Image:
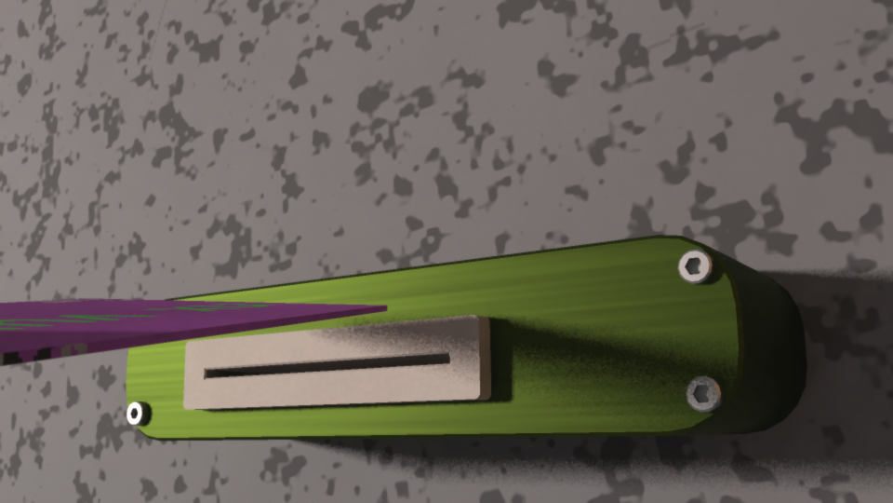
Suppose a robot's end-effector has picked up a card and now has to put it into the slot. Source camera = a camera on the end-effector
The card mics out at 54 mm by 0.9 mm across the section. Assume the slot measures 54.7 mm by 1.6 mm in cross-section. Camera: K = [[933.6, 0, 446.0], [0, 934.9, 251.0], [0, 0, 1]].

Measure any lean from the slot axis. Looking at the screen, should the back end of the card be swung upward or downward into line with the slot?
upward

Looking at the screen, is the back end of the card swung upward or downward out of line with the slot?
downward

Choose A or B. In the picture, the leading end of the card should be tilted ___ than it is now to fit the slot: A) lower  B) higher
A

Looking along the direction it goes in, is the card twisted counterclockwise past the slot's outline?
No.

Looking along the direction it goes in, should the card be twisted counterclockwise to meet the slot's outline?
Yes.

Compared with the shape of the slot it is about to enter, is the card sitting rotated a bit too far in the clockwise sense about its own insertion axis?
Yes

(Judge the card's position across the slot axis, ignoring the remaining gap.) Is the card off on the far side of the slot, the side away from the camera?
Yes

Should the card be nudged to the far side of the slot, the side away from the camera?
No

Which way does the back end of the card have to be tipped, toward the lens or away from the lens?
Away from the lens

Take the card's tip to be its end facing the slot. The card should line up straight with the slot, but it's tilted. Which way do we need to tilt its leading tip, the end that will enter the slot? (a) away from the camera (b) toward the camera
b

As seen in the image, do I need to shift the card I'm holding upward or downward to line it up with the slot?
downward

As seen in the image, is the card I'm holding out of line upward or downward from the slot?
upward
